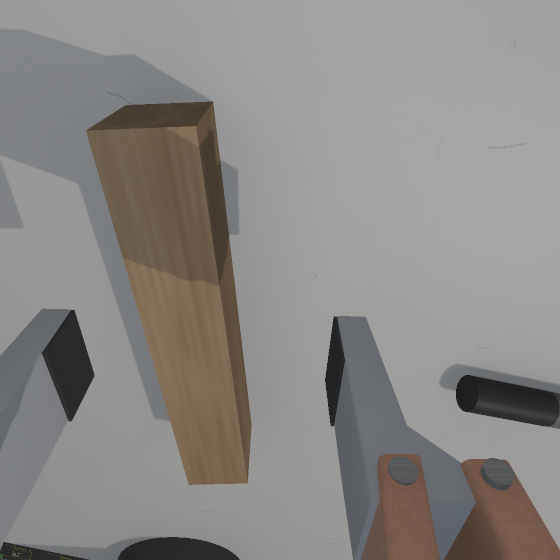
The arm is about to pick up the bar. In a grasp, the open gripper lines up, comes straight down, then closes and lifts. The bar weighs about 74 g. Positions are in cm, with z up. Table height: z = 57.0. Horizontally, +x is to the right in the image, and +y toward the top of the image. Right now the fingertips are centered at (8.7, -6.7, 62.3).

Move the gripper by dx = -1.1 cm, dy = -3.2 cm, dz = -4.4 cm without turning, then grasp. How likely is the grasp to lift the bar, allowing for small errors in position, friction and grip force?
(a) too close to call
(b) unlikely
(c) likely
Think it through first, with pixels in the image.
Open fingertips: (122, 328) and (283, 332)
Their height above the table: 0.9 cm
Way in: clear.
The fingers overlap it by 2.2 cm from their tips.
Width at the pads: 2.7 cm
Once gripped, the pads press on it head-on.
Weight: about 74 g
Center of mass: (198, 330), 0.5 cm horizontally from the middle of where it's gripped
The pads can hold that.
Answer: c
